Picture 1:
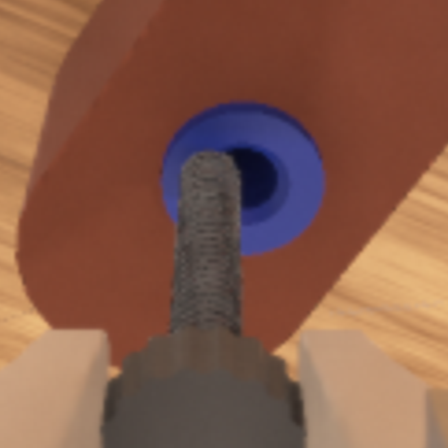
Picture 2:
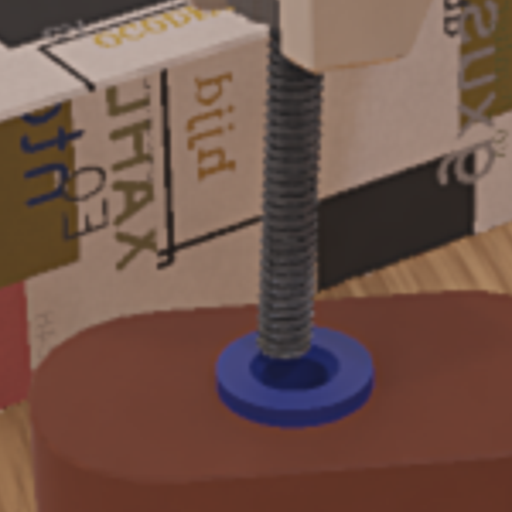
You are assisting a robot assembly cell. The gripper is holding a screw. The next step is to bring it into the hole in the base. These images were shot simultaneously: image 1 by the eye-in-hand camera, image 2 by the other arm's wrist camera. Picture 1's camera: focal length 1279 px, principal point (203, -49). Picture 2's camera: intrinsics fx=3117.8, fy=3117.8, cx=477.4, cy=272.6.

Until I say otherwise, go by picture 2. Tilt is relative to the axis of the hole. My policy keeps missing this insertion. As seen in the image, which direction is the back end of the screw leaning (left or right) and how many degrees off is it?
Right, 3 degrees
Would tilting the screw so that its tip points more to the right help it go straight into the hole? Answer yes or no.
yes
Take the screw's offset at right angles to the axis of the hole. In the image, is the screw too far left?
Yes
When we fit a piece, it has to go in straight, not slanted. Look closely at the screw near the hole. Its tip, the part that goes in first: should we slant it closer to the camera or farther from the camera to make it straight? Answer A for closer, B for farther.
B
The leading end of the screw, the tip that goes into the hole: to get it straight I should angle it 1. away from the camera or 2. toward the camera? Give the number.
1
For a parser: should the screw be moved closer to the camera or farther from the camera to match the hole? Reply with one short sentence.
It should be moved closer to the camera.
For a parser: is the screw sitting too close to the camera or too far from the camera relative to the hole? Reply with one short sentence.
It is too far from the camera.
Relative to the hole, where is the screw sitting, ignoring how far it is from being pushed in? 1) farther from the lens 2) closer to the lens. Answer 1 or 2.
1
